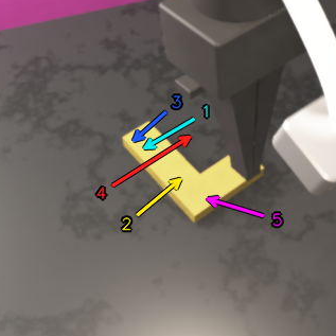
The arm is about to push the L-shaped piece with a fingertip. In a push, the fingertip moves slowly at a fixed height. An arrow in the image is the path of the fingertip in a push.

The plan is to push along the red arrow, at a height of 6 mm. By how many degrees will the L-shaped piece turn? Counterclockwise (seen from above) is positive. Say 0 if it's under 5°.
-45

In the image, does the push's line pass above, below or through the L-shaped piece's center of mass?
Above it

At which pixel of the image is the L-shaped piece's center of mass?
(189, 171)

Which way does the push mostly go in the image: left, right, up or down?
right

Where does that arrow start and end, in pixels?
From (113, 185) to (189, 137)
